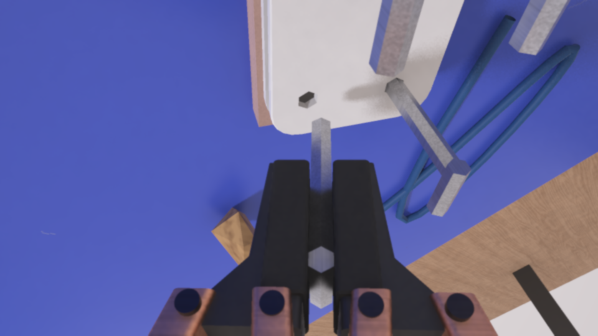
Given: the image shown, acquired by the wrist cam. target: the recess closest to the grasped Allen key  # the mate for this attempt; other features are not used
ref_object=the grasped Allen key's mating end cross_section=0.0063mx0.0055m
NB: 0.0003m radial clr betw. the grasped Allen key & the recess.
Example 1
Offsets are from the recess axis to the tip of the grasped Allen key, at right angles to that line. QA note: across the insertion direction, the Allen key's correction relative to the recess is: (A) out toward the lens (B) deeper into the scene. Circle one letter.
A

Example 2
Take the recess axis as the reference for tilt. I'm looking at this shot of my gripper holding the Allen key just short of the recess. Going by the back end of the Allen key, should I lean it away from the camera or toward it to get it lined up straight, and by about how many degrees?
Away from the camera, 8°

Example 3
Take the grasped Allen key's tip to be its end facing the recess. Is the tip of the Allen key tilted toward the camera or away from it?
away

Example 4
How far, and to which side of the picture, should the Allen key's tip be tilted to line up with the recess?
17° to the left
